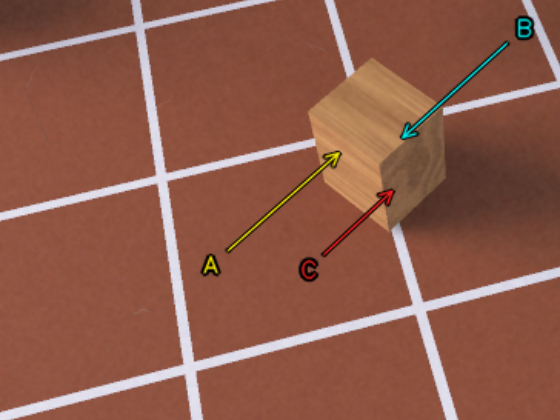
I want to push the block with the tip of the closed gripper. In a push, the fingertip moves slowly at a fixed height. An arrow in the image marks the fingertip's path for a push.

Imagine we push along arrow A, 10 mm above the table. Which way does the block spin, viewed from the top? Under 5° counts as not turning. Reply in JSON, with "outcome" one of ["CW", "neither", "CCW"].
{"outcome": "CW"}
